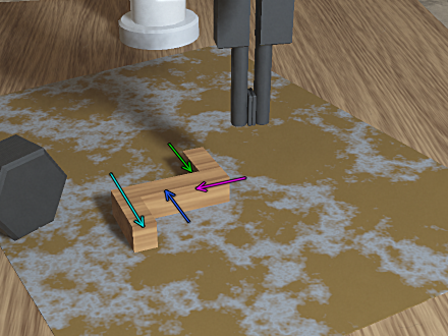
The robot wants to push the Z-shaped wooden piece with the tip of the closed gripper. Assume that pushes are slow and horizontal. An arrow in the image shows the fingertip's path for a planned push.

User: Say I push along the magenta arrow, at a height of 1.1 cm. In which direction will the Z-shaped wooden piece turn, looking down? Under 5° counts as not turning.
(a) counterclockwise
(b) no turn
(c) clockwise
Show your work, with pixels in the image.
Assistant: The push goes from (245, 178) to (197, 188).
In the image, it goes mostly left.
The center of mass is at (171, 195).
The push's line passes through the center of mass.
Pushing left, through the center of mass, slides it with almost no turn.
Answer: b
